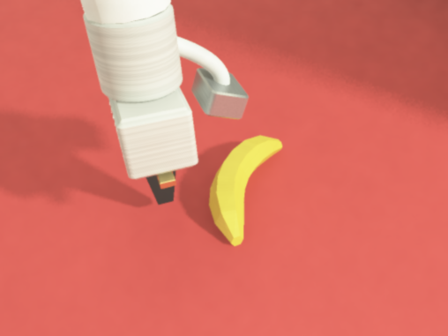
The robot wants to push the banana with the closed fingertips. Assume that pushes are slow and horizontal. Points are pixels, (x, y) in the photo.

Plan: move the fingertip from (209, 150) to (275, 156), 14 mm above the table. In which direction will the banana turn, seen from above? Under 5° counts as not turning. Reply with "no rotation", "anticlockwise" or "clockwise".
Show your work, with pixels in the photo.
In the photo, it goes mostly right.
The center of mass is at (239, 177).
The push's line passes above the center of mass.
Pushing right, above the center of mass, turns it clockwise.
Answer: clockwise
